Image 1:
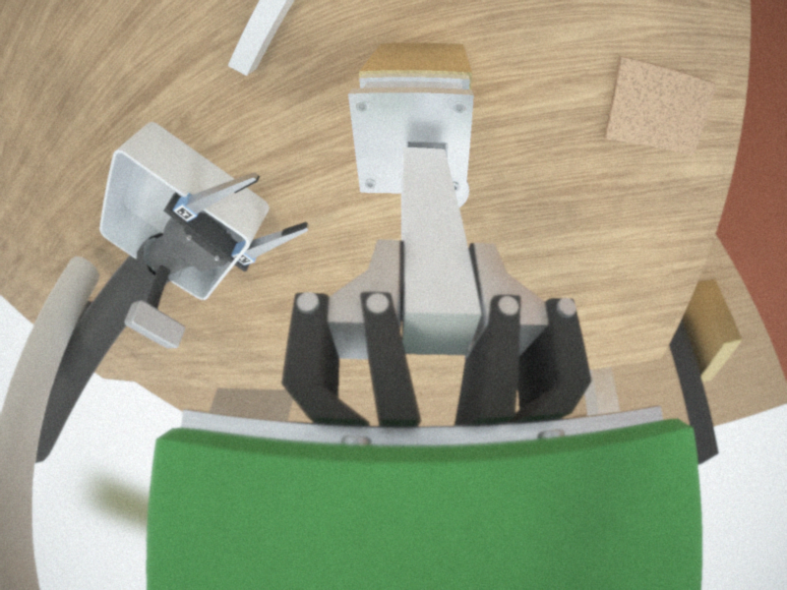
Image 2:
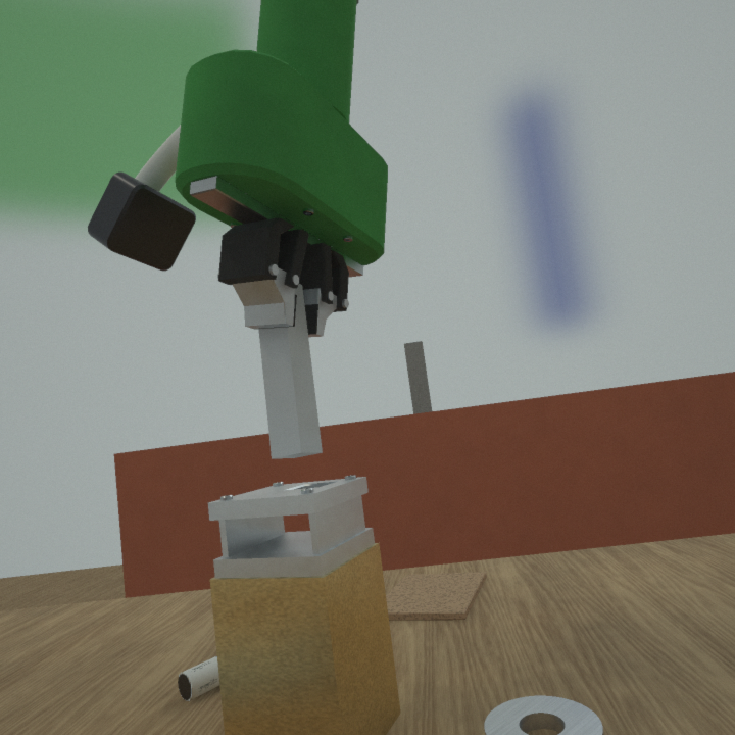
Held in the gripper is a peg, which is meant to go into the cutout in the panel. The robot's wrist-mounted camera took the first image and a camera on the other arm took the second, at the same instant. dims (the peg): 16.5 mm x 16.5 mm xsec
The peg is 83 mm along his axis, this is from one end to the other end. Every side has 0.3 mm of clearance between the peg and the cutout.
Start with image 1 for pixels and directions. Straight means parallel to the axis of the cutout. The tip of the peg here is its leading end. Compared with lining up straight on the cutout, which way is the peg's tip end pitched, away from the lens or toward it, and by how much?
Away from the lens, 4°

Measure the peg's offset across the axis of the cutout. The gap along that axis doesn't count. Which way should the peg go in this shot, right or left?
It should go right.

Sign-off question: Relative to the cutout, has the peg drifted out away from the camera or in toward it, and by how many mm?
In toward the camera, 4.7 mm

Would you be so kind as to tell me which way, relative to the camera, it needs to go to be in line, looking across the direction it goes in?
Away from the camera

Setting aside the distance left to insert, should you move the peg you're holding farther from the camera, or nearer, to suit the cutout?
Farther

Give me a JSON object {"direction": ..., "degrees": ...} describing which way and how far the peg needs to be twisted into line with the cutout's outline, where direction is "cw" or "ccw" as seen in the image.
{"direction": "ccw", "degrees": 4}

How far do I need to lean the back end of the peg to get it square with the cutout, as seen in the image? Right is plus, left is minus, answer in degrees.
-6°

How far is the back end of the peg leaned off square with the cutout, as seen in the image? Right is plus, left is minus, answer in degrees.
6°
